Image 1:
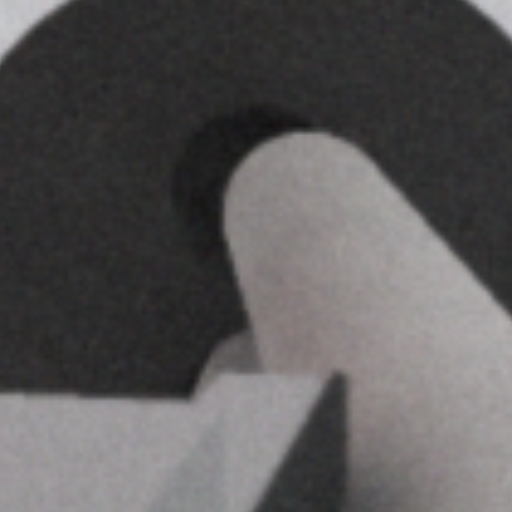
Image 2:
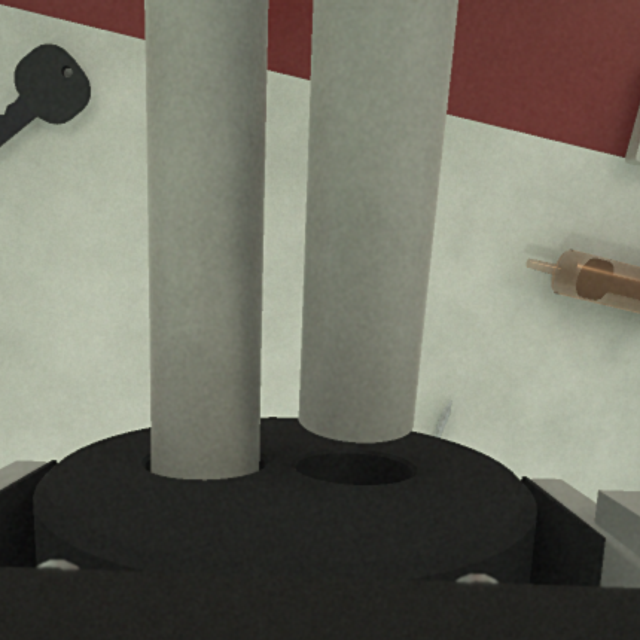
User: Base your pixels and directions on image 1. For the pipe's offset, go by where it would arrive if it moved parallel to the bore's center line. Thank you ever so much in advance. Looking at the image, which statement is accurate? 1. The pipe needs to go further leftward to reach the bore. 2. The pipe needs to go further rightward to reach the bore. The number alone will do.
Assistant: 1
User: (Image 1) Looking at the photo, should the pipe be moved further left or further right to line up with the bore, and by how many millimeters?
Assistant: Further left, 6.0 mm
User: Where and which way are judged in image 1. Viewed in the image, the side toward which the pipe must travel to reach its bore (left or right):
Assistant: Left
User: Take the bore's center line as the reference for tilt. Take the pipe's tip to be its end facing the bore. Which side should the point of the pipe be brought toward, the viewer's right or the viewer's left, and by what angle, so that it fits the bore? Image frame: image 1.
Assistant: The viewer's right, 9°
